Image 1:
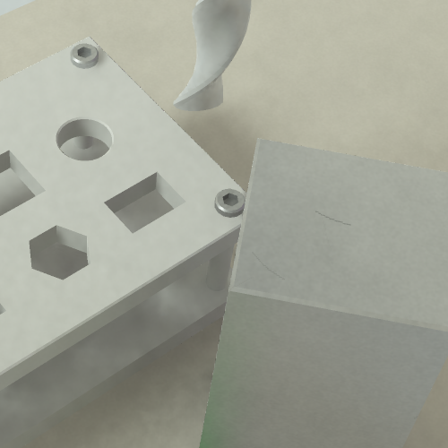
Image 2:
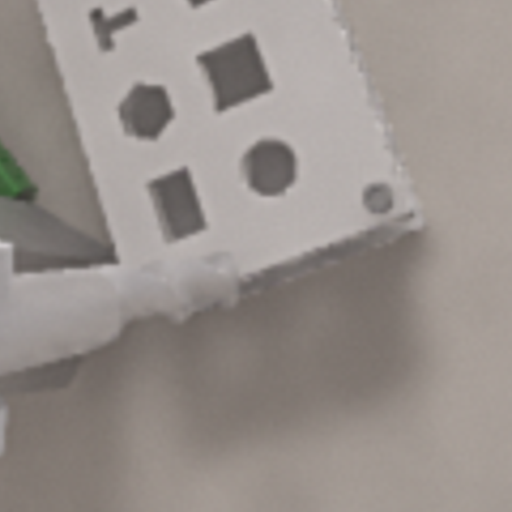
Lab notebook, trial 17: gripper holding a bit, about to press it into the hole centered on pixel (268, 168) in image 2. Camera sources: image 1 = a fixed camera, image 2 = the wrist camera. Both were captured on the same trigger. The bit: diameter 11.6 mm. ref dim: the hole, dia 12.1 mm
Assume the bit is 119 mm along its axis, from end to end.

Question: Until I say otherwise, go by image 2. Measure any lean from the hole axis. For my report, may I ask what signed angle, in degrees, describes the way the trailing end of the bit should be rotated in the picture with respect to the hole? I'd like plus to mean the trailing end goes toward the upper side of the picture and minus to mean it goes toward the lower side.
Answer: +5°

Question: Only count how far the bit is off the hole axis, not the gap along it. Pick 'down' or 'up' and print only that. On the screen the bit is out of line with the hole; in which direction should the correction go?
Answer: up
